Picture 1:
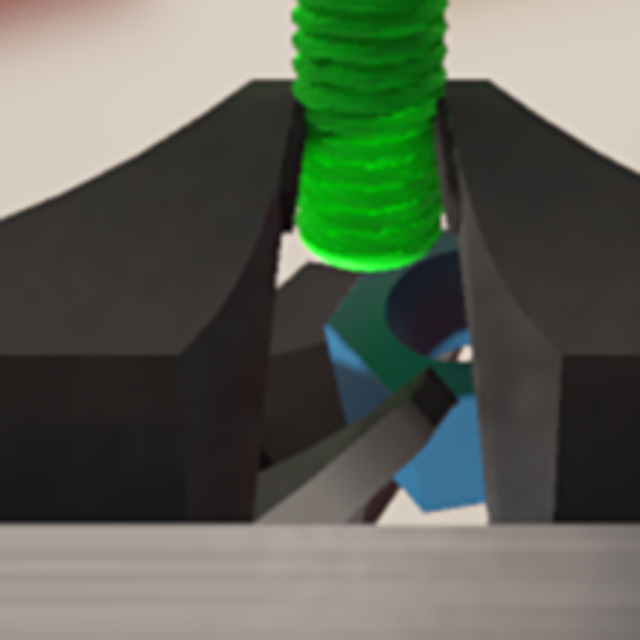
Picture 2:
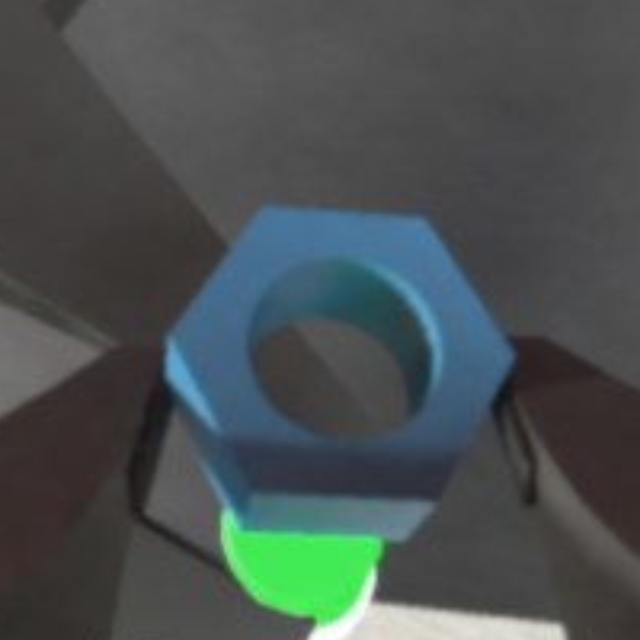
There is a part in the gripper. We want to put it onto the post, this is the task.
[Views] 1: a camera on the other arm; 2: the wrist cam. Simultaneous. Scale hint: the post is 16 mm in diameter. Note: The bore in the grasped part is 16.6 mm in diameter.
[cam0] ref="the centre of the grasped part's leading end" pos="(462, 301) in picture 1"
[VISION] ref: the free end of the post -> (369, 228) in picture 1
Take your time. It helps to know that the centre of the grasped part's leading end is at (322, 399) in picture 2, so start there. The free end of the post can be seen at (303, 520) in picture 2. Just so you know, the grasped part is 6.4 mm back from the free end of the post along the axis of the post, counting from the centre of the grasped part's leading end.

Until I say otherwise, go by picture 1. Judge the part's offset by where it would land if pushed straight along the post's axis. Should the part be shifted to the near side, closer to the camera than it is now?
No

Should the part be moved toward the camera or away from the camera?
away from the camera

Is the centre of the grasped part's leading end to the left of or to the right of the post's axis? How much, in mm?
Right, 10 mm

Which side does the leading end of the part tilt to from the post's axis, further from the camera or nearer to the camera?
Nearer

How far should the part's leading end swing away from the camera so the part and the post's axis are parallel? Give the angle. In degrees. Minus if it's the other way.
5

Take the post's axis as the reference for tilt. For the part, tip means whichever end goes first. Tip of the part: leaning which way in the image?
Left

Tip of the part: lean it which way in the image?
Right

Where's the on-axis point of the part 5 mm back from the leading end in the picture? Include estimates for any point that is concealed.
(469, 338)

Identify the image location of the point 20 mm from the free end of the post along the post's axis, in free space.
(369, 386)

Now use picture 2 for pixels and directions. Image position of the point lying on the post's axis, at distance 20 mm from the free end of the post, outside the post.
(300, 486)

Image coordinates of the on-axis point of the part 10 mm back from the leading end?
(338, 361)

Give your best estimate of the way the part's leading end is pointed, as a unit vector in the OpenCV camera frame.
[-0.13, 0.51, 0.85]

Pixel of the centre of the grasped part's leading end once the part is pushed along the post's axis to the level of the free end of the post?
(321, 414)

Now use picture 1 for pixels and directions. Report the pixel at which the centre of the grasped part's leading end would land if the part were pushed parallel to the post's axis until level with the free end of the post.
(464, 247)
